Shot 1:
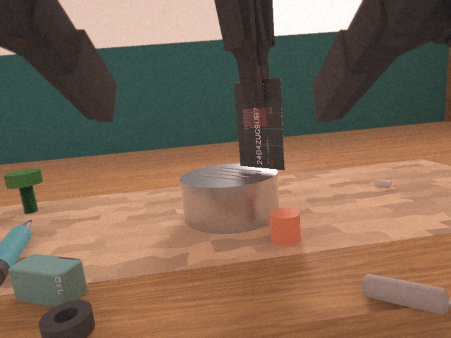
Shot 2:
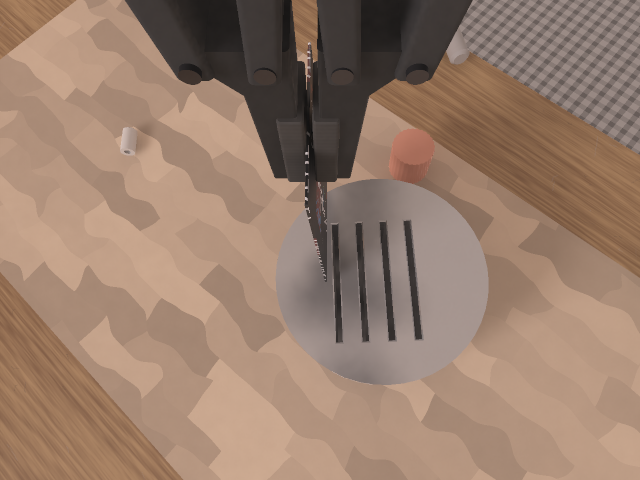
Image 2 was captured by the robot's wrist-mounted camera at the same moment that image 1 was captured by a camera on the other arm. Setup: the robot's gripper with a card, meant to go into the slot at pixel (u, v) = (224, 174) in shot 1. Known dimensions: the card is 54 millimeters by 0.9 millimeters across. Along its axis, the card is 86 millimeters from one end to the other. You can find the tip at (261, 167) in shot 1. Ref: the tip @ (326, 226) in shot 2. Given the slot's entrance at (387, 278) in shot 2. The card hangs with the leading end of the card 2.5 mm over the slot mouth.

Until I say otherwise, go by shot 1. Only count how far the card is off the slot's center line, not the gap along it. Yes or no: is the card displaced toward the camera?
No

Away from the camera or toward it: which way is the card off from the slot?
away

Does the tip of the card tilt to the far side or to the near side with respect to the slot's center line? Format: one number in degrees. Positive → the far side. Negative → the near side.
0

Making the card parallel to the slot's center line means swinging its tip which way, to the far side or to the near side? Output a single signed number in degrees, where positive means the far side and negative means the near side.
0
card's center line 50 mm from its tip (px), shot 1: (258, 118)
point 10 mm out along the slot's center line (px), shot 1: (223, 164)
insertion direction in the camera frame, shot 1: [0.08, 0.97, 0.22]
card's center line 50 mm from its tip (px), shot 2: (317, 177)
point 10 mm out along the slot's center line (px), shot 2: (389, 272)
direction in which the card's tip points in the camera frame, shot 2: [0.06, 0.32, 0.95]
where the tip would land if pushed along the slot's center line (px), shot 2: (326, 228)
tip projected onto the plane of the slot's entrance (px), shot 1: (261, 170)
